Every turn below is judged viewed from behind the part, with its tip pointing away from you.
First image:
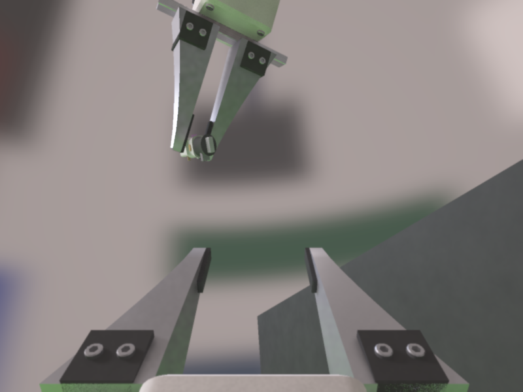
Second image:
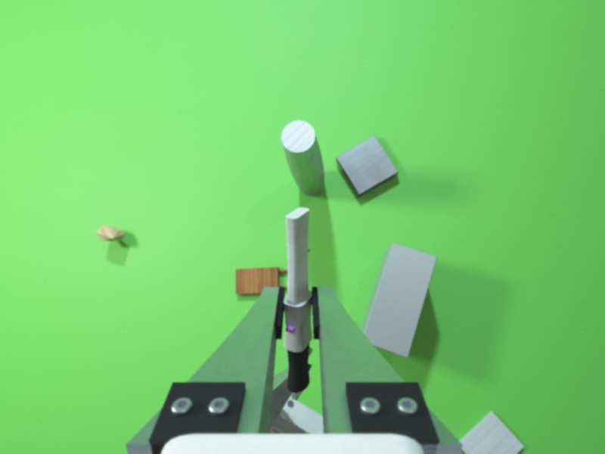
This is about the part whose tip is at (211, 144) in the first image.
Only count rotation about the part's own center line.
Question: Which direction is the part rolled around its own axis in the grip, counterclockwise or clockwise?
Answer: clockwise
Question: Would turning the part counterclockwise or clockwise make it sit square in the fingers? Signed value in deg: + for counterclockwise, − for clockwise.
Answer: +26
